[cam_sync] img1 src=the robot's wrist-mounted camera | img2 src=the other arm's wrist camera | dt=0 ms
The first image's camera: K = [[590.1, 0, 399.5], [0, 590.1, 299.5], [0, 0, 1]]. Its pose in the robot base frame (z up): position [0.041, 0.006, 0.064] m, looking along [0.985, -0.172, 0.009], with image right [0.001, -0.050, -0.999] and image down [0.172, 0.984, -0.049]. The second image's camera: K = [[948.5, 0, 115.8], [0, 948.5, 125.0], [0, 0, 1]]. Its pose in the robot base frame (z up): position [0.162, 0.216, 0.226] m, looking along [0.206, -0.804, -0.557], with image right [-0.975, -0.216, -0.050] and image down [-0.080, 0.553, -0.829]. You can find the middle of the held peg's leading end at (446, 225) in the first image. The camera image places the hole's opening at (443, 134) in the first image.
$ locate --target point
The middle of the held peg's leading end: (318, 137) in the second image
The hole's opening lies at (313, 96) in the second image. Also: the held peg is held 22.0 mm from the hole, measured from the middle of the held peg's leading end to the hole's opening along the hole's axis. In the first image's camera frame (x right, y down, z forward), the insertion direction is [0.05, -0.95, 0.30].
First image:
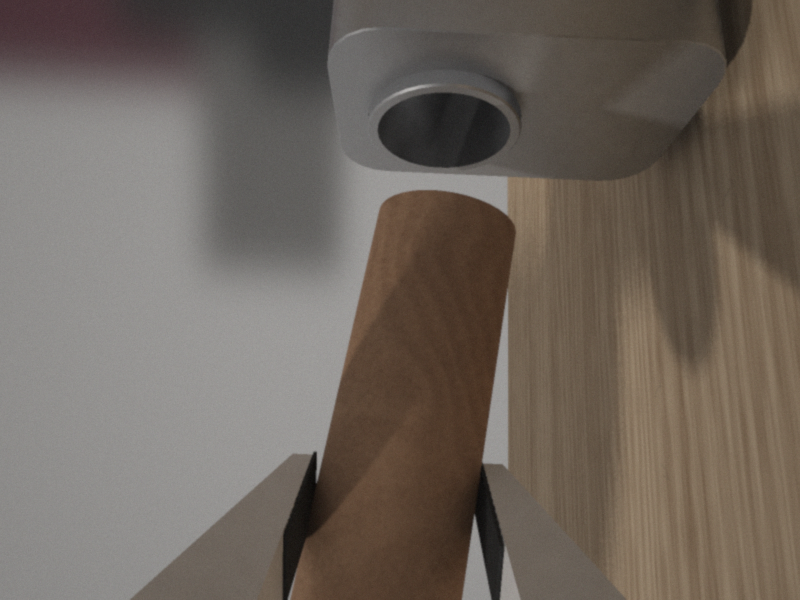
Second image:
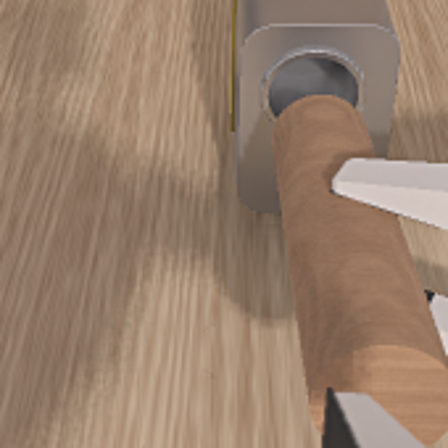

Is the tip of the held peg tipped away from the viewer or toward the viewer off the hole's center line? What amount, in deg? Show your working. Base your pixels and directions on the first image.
If it were straight, the held peg would be seen about 65° from end-on
It's seen about 64° from end-on
Its rear end leans 65 - 64 = 1° toward the viewer, so its tip points away from the viewer
Answer: away, 1 deg
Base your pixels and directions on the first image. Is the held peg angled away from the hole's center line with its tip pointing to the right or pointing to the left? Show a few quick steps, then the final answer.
Tip at (446, 225)
50 mm back along its center line: (400, 467)
If it were straight, that would be at (439, 472)
The difference has a component of 38.5 px to the left
At about 5.41 px/mm, that's 38.5 / 5.41 = 7.1 mm
Its rear end leans asin(7.1 / 50) = 8° that way, so its tip points to the right
Answer: right
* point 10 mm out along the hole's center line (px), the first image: (442, 174)
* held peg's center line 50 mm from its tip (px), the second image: (339, 222)
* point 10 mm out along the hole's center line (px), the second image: (315, 112)
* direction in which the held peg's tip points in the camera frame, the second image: [0.08, -0.43, 0.90]
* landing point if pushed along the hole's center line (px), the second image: (313, 99)
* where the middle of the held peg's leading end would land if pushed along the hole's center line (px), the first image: (449, 134)
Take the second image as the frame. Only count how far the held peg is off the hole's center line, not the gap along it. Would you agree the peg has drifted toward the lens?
No
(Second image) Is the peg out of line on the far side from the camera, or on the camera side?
On the far side from the camera, 1.2 mm.
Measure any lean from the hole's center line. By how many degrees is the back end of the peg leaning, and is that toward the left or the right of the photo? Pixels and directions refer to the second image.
2°, toward the right.
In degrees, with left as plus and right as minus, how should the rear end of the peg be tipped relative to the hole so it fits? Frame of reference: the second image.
+2°
